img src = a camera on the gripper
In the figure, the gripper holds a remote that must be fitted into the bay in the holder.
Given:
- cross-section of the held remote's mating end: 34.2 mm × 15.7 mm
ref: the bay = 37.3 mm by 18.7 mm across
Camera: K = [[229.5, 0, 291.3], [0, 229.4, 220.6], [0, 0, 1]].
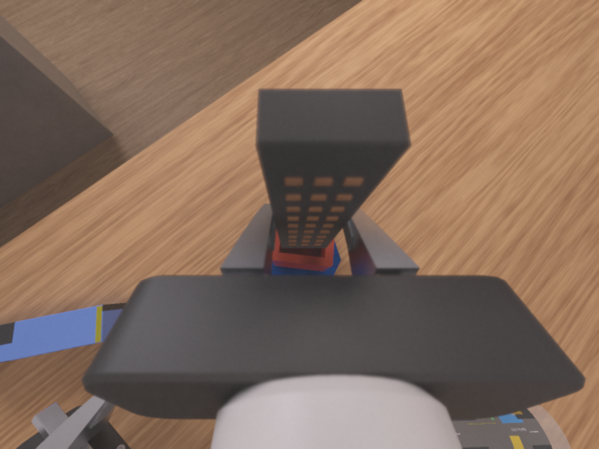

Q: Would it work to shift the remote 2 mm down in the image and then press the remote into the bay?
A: No. Turn the remote 6.7° clockwise, as seen from its tail end. Then make that move, and slide it straight in.
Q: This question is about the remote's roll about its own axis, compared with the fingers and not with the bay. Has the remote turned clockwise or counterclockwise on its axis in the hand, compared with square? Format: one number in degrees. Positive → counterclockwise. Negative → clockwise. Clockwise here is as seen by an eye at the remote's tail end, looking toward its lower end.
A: 0.0
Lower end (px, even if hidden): (303,238)
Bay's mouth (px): (302,243)
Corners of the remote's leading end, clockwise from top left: (282,229), (324,229), (325,247), (282,247)
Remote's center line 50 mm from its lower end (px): (308,218)
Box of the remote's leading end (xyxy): [282, 229, 325, 247]
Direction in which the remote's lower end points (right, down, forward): [0.00, 0.29, 0.96]
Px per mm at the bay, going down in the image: 1.2
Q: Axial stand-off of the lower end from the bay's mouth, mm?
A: Unclear from nearly end-on: about 8 to 28 mm. A side view would settle it.
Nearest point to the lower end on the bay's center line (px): (303,240)
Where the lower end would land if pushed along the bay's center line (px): (302,240)
